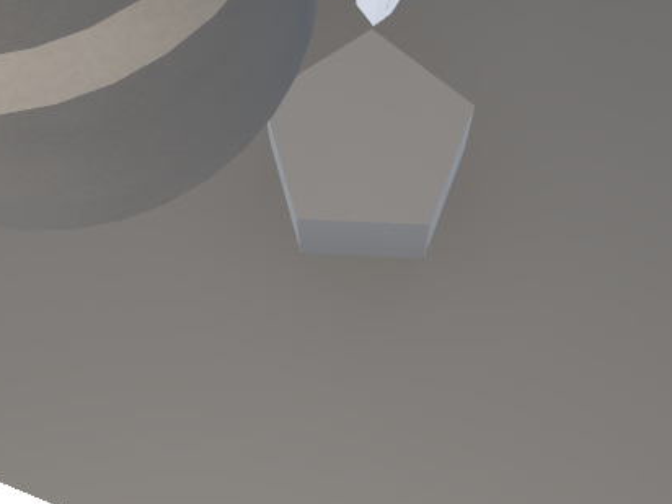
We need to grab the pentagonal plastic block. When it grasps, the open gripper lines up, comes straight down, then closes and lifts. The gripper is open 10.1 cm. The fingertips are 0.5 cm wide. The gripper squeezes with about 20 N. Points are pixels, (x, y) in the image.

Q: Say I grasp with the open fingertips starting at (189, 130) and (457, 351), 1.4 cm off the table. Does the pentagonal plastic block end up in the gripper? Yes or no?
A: No
